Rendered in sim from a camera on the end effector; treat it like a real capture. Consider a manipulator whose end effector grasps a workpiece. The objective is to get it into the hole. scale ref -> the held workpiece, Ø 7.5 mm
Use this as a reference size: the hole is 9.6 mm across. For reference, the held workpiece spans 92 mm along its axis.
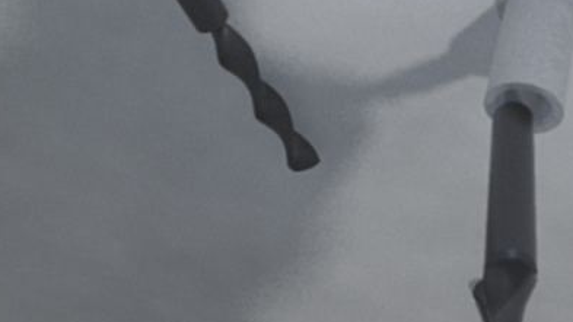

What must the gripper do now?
Tilt the workpiece's tail end 5.5° left and 23.5° away from the camera, pivoting on its leading end. Shift the workpiece 2 mm right and 1 mm towards the camera. Then push it straight in.

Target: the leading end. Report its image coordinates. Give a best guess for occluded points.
(513, 117)

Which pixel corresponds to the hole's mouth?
(523, 108)

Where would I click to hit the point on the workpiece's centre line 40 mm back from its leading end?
(510, 268)

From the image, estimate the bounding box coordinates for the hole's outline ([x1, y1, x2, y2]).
[497, 91, 550, 125]

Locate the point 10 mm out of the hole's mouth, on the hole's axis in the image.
(514, 155)

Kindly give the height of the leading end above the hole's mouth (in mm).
1 mm

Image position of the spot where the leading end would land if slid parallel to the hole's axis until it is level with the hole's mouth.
(514, 111)

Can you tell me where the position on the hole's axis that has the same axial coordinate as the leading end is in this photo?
(522, 115)
